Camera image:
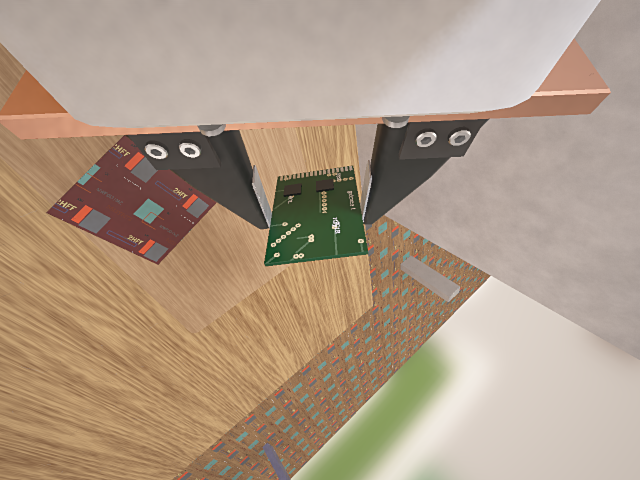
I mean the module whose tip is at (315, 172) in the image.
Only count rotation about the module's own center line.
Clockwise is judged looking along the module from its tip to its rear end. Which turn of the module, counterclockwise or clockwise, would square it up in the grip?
counterclockwise
